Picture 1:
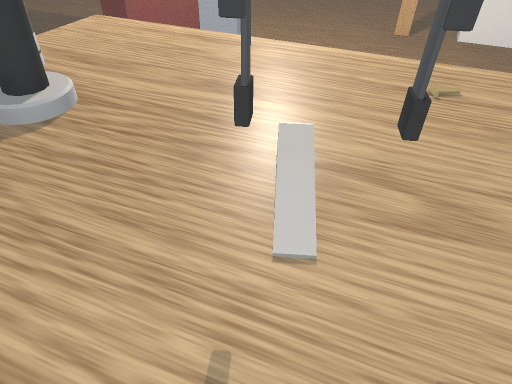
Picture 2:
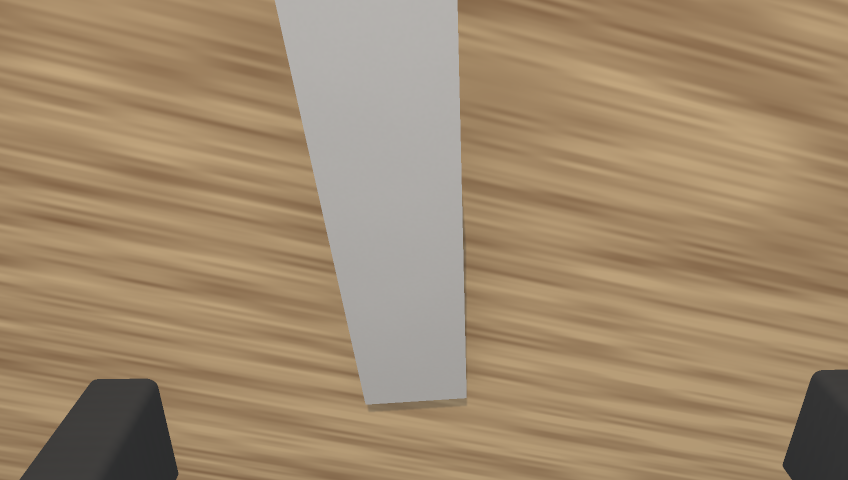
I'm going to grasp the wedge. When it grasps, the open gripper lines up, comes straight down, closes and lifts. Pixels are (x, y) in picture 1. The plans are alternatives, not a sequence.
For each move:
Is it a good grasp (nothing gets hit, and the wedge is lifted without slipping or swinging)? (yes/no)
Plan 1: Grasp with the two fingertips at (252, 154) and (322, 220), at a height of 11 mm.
no
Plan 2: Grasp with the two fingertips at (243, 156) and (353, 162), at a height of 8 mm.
yes
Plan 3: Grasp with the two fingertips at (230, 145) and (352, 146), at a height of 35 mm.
no
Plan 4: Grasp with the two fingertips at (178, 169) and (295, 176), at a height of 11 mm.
no
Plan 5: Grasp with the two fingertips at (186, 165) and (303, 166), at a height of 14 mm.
no
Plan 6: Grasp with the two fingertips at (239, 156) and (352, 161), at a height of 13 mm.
yes
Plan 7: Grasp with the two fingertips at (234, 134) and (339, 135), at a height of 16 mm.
no
